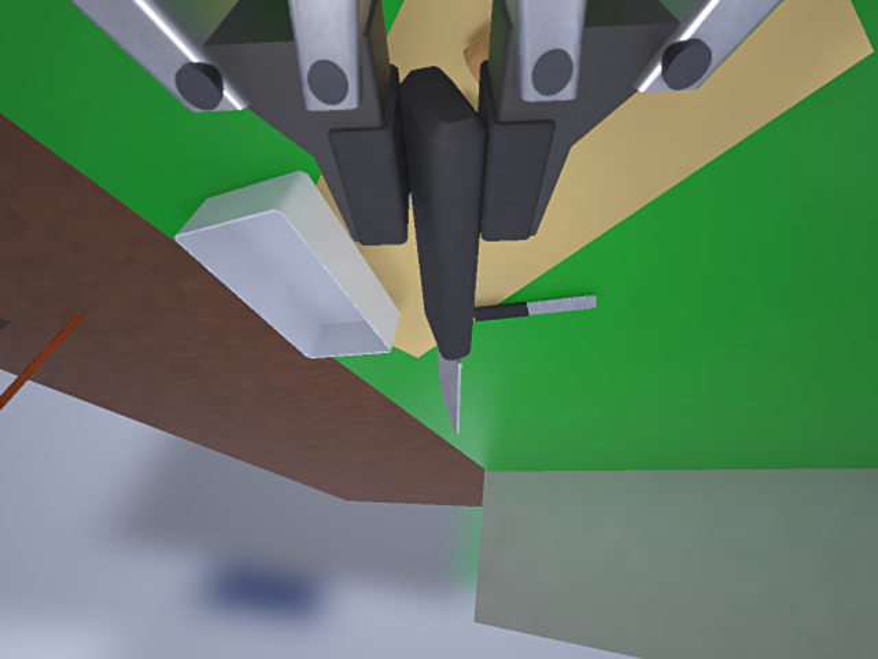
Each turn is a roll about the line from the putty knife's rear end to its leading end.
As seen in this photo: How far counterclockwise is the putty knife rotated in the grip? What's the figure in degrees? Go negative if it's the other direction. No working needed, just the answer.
18

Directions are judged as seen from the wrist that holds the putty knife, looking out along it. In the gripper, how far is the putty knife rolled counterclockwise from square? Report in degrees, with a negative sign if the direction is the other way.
18

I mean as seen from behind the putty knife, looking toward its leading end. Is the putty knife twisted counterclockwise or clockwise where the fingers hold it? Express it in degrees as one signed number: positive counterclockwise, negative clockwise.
18

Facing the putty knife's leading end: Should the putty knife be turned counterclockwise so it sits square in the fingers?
Yes
